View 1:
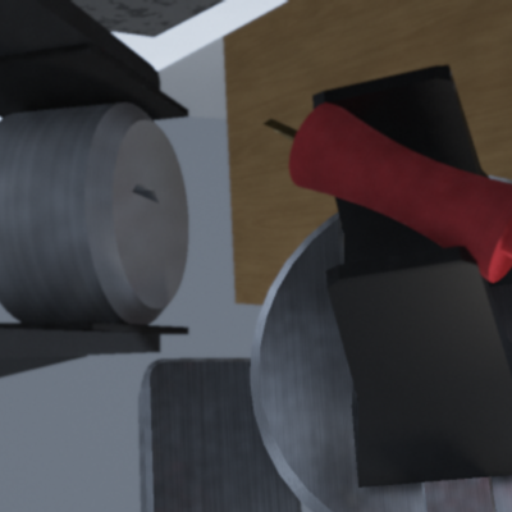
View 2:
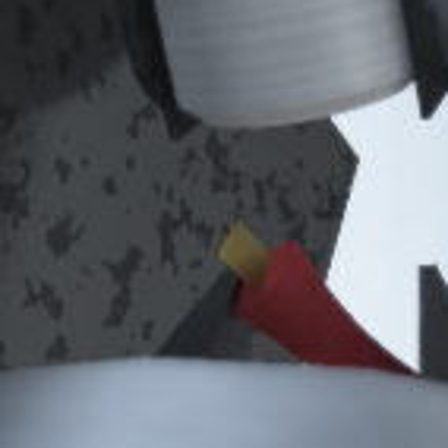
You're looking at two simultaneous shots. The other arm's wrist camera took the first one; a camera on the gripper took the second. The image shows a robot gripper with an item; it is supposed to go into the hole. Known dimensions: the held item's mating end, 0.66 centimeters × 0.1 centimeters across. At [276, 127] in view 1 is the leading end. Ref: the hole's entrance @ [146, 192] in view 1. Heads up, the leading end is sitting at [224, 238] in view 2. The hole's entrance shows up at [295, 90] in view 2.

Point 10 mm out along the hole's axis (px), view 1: [227, 187]
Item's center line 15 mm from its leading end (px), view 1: [380, 175]
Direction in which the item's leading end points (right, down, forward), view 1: [-0.76, -0.48, 0.44]
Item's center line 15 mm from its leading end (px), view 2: [317, 329]
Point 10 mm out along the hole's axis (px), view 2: [312, 177]
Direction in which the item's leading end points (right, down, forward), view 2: [-0.65, -0.65, -0.40]
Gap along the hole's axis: 13.8 mm
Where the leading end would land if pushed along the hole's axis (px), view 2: [196, 117]
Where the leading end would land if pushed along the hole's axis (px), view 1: [170, 136]
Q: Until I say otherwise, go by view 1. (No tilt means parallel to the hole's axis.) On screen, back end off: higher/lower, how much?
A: Lower, 24°
